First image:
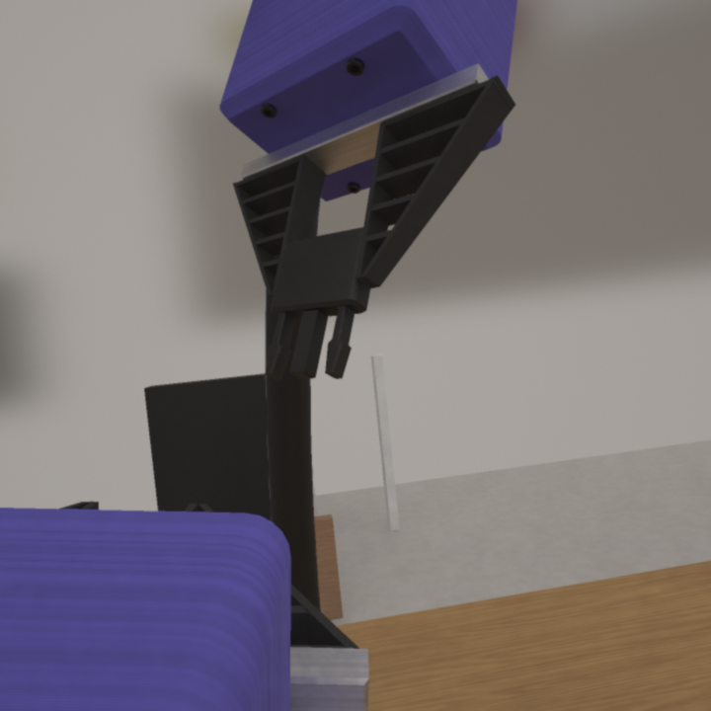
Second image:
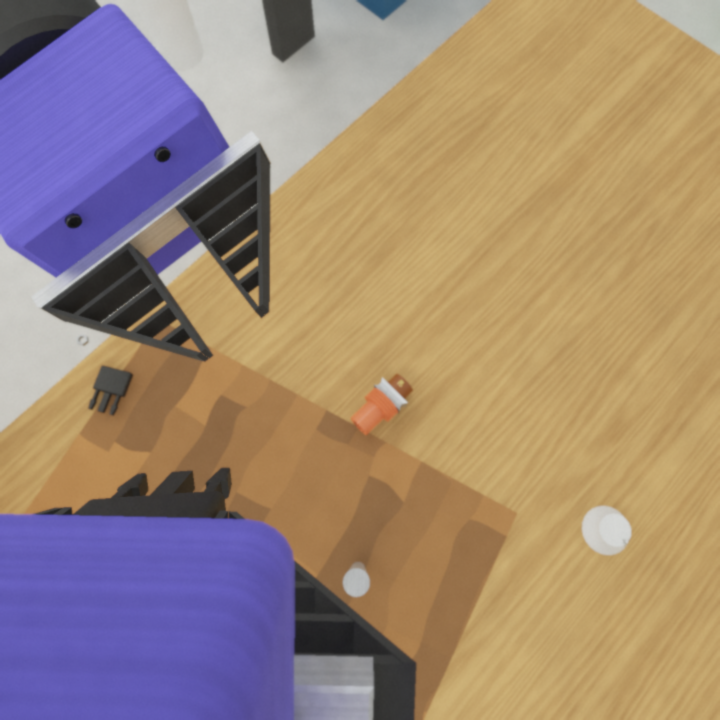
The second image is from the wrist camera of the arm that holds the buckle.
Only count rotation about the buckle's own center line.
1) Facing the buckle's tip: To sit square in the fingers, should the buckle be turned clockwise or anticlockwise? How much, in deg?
5° anticlockwise
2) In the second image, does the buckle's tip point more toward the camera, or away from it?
Away
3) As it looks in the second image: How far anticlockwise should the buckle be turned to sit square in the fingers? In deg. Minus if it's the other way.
-5
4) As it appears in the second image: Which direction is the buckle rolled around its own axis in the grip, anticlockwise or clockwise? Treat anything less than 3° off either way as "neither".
Anticlockwise
